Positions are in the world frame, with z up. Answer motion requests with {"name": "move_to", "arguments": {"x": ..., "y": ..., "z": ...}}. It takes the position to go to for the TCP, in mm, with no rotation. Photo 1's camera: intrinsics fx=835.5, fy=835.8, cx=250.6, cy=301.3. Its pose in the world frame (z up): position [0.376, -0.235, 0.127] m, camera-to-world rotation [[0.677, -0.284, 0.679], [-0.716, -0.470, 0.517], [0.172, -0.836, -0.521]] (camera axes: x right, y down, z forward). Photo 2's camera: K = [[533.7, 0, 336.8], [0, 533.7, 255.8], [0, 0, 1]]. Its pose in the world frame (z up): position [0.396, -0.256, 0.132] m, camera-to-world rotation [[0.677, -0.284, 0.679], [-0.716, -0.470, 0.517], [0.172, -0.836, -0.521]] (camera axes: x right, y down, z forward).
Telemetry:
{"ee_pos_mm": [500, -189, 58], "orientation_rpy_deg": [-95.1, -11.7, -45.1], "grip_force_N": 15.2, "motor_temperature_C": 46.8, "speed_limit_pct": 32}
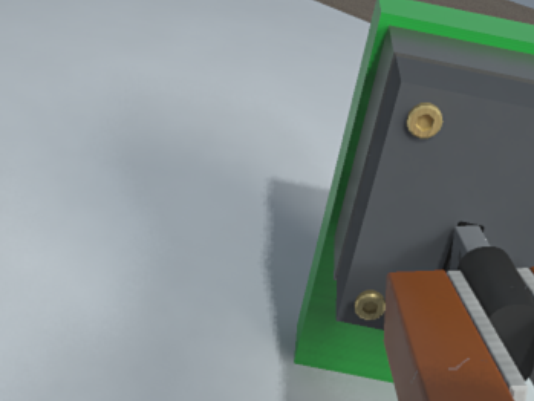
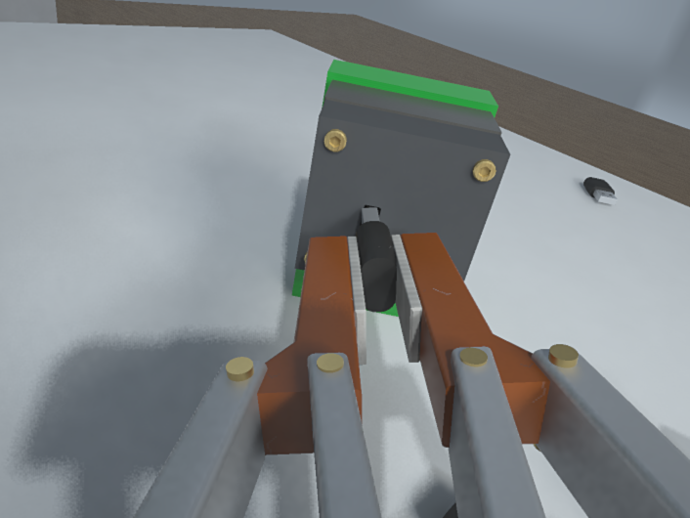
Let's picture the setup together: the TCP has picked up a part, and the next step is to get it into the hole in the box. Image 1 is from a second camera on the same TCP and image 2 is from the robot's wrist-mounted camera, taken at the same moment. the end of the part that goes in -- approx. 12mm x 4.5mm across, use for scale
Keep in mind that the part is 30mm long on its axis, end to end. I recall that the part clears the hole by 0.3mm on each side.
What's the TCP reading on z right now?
58
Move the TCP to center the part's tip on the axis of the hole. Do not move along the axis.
{"name": "move_to", "arguments": {"x": 500, "y": -189, "z": 58}}
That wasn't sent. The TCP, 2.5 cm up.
{"name": "move_to", "arguments": {"x": 500, "y": -189, "z": 83}}
